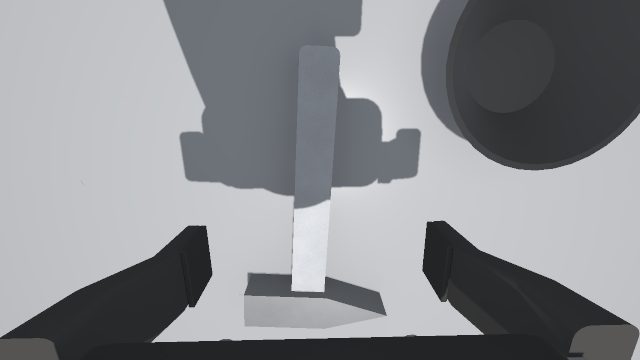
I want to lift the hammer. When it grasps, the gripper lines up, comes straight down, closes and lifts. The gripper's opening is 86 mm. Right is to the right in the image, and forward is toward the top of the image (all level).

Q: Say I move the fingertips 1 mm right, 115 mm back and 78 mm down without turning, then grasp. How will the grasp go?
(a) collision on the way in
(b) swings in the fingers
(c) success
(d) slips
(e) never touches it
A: e

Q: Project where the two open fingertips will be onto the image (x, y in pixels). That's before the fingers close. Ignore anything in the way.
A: (261, 332) and (374, 330)
